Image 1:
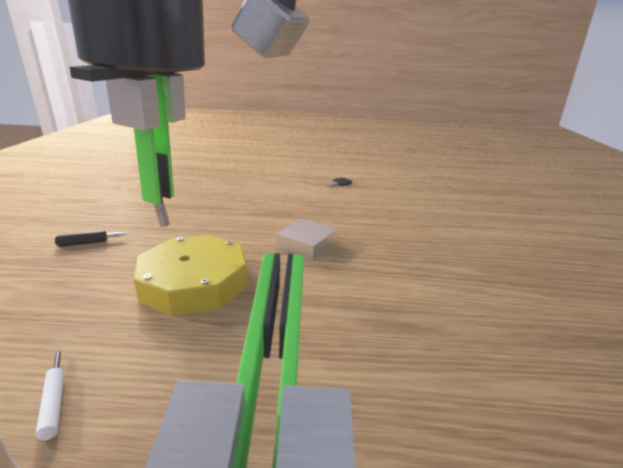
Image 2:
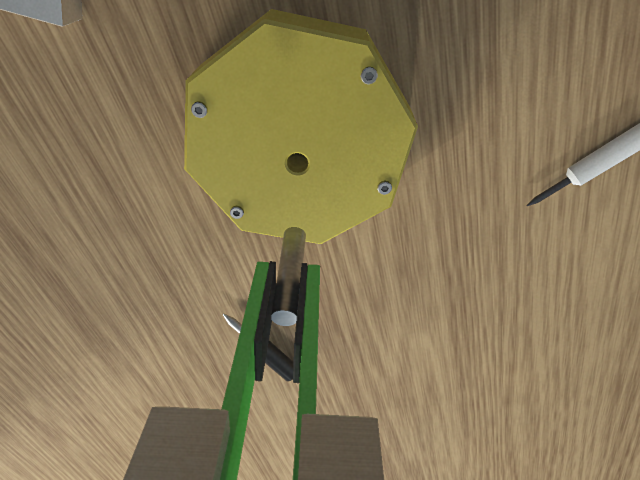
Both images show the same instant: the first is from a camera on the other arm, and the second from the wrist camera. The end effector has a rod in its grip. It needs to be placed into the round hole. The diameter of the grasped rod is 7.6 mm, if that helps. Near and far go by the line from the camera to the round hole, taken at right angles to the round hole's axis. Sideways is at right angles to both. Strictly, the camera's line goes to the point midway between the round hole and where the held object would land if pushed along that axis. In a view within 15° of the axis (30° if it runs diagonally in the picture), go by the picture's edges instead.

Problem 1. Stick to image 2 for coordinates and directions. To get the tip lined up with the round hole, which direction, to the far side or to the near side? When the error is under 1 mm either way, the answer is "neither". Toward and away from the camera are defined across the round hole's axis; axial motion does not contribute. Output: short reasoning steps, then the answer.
Image 2: tip at (294, 235), round hole at (297, 163)
Image 1: tip at (165, 225), round hole at (185, 258)
Let g be the gap along the axis, d the offset away from image 2's camera, and s the offset to the right in image 2
s ≈ 2.6 mm
In image 2 it looks 23.6 mm out along the axis: 0.44 g + 0.9 d - 0.02 s = 23.6
In image 1 it looks 26.9 mm out along the axis: 0.87 g + 0.35 d - 0.34 s = 26.9
Solving: g = 26.6 mm, d = 13.3 mm
Final answer: near side

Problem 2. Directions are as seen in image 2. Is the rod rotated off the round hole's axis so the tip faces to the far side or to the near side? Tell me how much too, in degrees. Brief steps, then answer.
If it were straight, the rod would be seen about 35° from end-on
It's seen about 45° from end-on
Its back end leans 45 - 35 = 10° to the far side, so its tip points to the near side
Final answer: near side, 10°
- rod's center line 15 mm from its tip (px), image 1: (159, 206)
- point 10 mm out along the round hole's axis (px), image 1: (183, 246)
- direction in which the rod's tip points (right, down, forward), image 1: [0.13, 0.92, 0.38]
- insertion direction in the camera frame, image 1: [-0.03, 0.89, 0.45]
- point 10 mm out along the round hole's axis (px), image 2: (295, 176)
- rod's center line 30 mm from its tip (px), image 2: (285, 307)
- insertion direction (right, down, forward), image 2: [0.03, -0.58, 0.82]
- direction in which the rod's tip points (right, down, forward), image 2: [0.05, -0.71, 0.70]
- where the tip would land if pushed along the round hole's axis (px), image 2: (299, 196)
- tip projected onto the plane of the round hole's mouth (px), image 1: (169, 255)

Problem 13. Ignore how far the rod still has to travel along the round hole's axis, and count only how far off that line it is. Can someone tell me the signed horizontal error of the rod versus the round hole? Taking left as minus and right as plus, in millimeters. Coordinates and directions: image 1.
-11.1 mm

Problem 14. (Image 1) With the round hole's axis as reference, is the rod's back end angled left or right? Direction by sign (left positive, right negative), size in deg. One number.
+7

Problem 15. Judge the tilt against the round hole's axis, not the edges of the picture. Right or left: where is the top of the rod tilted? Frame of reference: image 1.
left
